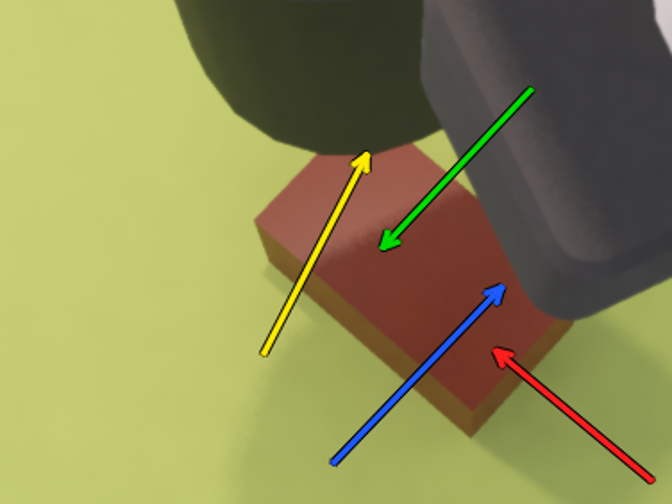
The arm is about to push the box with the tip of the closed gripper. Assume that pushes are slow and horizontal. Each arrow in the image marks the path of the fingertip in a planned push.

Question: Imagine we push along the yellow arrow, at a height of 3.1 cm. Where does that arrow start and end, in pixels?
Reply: From (263, 353) to (366, 154)

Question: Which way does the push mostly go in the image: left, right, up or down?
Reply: up

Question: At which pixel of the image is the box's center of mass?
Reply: (419, 274)

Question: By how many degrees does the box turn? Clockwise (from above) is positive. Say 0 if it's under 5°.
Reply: 51
